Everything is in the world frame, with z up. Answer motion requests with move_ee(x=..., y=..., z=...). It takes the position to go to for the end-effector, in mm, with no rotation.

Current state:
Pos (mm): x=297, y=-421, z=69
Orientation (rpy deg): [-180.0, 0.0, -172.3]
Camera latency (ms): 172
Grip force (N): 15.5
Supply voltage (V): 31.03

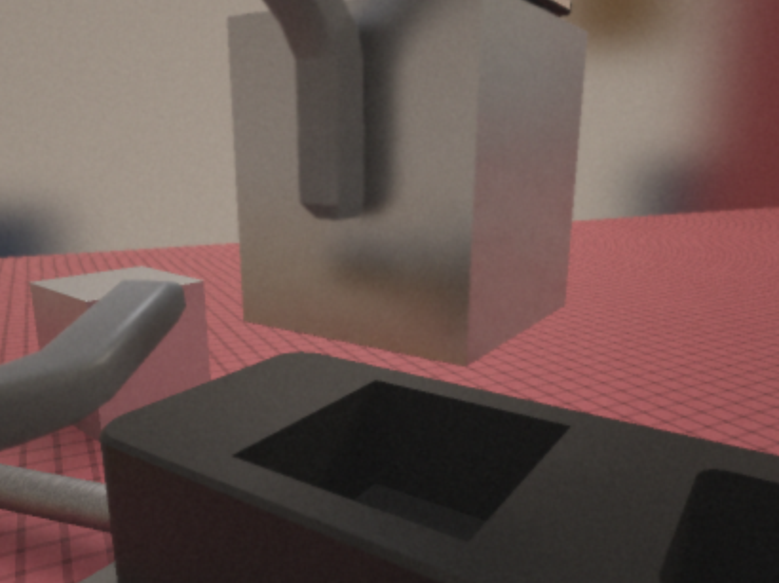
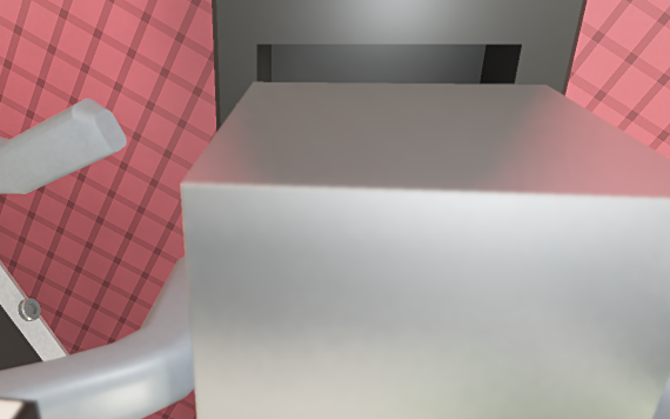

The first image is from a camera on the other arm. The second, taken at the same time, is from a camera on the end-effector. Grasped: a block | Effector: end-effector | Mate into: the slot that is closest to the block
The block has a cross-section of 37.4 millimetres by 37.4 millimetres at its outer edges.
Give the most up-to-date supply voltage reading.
31.03 V
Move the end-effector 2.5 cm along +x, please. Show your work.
Now at x=297, y=-421, z=69
Move by x=25, y=0, z=0
x: 297 + 25 = 322
y: -421 + 0 = -421
z: 69 + 0 = 69
Final answer: move_ee(x=322, y=-421, z=69)
